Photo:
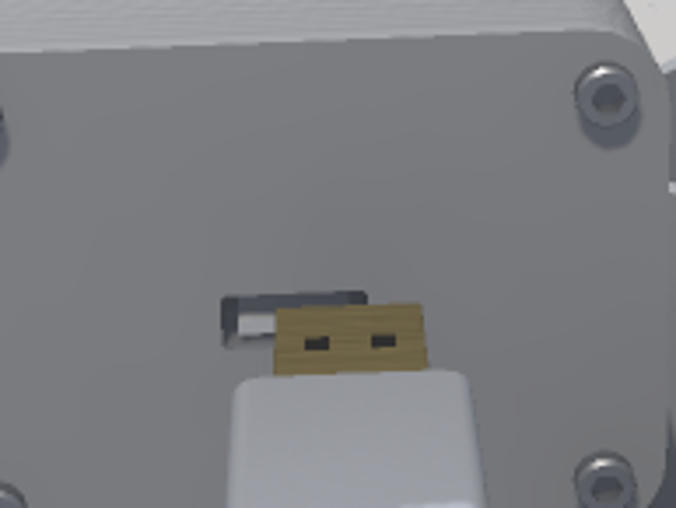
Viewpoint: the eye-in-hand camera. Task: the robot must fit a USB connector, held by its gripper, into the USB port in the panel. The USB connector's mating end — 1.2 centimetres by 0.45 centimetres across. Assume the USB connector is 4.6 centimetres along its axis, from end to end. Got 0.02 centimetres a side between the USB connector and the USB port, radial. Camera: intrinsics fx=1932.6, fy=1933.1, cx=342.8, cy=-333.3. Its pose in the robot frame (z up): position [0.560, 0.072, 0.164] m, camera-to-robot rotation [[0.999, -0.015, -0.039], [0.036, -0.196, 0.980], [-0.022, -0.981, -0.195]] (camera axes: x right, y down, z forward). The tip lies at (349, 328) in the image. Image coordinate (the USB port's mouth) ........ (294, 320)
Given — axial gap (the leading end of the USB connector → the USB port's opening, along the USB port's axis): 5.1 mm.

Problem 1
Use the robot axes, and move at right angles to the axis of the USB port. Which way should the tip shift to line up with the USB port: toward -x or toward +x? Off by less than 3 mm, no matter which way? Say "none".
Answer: -x
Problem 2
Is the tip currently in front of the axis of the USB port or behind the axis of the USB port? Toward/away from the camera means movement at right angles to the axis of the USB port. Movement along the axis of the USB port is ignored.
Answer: In front
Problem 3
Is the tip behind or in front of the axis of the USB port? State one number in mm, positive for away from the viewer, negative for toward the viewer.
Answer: -2
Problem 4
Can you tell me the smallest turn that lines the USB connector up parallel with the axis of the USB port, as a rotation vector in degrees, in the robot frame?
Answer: [-1, 0, 2]
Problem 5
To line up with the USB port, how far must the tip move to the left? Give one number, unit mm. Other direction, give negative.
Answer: 4
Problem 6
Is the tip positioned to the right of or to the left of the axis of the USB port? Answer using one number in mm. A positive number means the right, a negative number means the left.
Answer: 4
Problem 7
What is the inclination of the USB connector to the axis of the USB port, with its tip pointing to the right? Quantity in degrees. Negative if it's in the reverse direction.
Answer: 2
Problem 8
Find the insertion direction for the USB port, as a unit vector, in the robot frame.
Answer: [-0.09, 1.00, 0.00]
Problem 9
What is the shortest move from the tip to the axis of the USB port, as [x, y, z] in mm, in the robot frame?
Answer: [-4.4, -0.4, -1.9]
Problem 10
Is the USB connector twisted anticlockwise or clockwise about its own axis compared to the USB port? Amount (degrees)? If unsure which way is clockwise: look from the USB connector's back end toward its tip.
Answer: 1 degree anticlockwise
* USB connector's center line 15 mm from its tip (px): (353, 439)
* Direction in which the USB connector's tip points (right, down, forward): [-0.02, -0.21, 0.98]
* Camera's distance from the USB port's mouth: 17.3 cm
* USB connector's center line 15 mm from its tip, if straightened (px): (359, 435)
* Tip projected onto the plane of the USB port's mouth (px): (345, 296)
